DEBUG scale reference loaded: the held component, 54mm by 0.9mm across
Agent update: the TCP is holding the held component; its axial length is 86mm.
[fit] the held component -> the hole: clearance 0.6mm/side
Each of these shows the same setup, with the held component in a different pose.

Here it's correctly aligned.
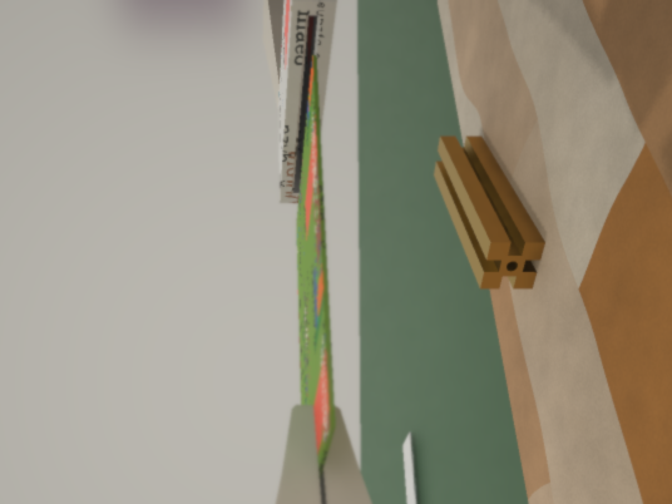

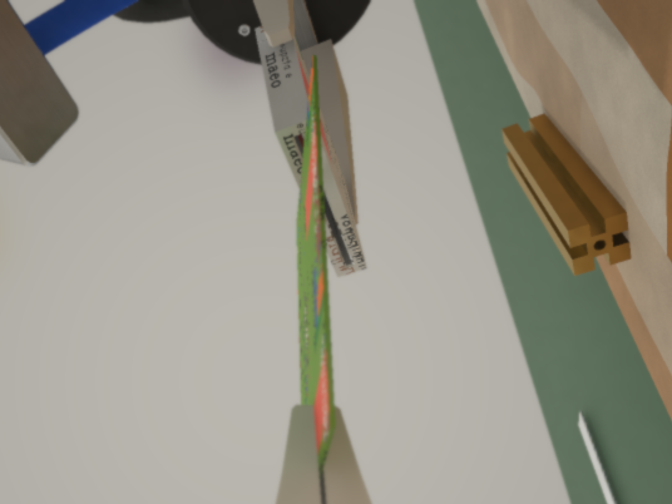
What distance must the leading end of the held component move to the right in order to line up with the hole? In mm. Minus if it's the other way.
2.2
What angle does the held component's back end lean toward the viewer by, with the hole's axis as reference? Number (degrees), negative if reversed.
-1
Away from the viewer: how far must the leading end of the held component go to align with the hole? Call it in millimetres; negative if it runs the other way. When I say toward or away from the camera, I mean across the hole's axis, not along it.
25.4

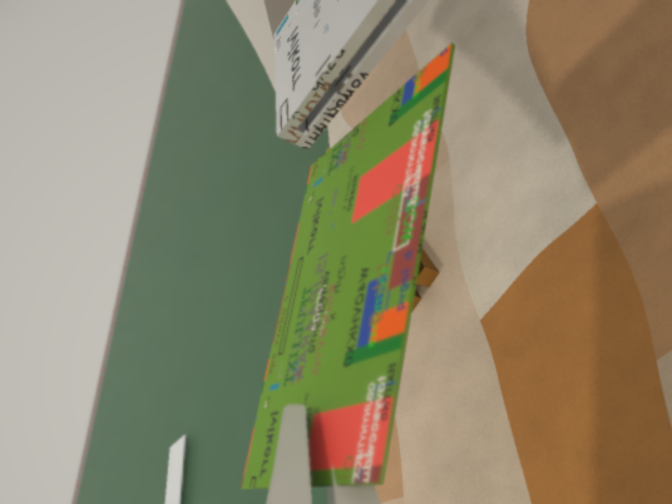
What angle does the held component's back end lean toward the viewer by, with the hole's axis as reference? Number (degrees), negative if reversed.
-10
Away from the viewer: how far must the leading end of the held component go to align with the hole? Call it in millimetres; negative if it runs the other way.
-5.5

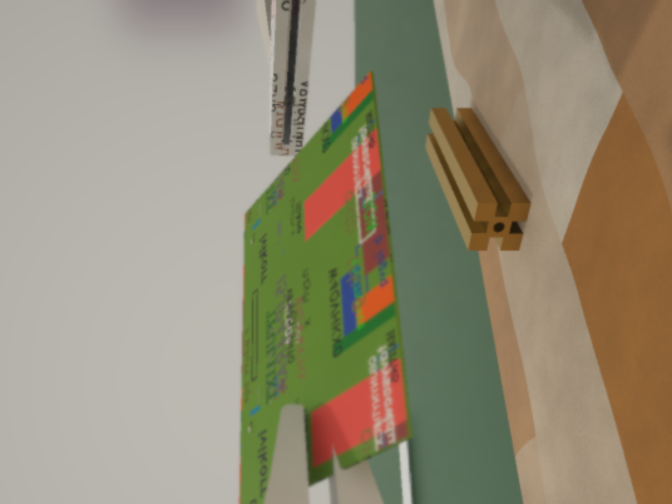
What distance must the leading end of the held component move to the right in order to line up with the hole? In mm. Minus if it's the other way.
-1.8
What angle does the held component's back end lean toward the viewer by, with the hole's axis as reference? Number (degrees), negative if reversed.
0
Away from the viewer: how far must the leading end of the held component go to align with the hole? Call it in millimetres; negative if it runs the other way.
-2.1
